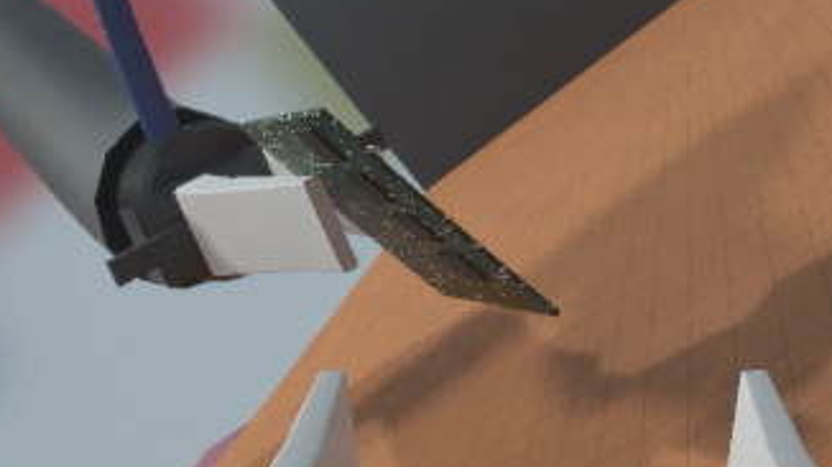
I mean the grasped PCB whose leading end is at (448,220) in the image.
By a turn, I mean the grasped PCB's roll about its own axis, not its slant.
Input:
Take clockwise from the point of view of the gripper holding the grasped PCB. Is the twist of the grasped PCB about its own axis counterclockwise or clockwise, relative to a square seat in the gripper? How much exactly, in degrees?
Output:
Clockwise, 27°
